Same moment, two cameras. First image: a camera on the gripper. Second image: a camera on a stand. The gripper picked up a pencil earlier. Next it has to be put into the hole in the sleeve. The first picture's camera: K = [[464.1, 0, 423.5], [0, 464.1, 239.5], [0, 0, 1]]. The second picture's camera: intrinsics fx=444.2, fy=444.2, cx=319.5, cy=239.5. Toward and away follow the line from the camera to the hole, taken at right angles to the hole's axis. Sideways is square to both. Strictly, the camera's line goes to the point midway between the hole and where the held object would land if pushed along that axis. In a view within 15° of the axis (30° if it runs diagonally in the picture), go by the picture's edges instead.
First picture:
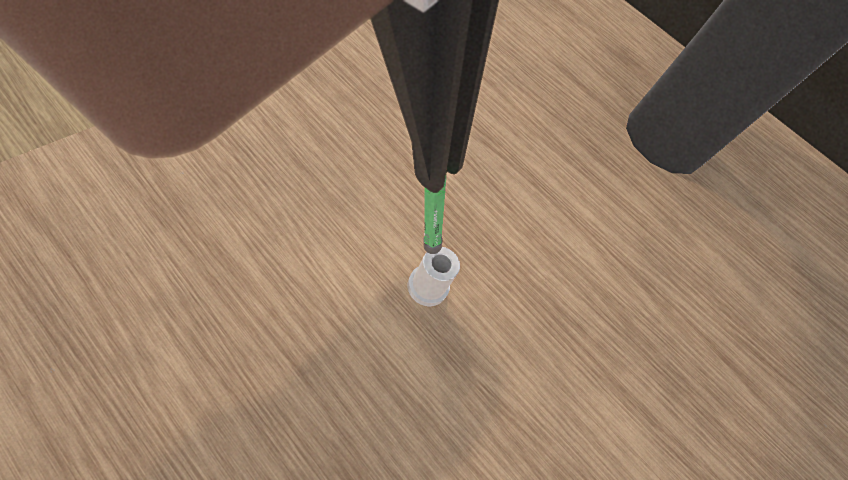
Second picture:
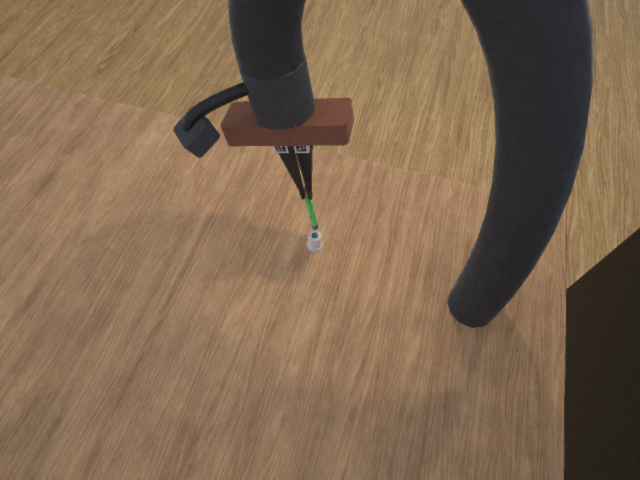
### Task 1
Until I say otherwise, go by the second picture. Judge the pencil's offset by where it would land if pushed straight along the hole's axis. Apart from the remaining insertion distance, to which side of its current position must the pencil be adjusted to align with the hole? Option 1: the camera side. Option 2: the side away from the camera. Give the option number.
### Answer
1
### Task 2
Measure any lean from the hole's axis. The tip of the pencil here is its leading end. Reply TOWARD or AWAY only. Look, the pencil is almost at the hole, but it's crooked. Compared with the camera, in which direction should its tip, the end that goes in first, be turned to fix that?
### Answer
AWAY
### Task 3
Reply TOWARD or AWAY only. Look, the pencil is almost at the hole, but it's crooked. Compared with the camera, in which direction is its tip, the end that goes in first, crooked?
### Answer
TOWARD
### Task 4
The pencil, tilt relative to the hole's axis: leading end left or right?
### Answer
right
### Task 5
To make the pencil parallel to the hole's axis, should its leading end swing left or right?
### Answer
left
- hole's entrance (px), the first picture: (441, 263)
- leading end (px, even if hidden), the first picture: (432, 246)
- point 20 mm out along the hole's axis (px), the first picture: (452, 244)
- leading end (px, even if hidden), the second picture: (315, 228)
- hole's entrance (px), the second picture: (314, 235)
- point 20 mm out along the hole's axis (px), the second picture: (314, 228)
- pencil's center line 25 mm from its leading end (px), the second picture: (312, 216)
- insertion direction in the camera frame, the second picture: [-0.02, 0.51, 0.86]
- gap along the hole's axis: 7.5 mm
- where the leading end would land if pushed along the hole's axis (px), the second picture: (315, 230)
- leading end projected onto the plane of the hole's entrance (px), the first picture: (429, 253)
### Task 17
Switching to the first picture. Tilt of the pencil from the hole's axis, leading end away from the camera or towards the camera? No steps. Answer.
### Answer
away
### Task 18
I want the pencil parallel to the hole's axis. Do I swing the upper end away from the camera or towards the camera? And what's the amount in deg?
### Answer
10° away
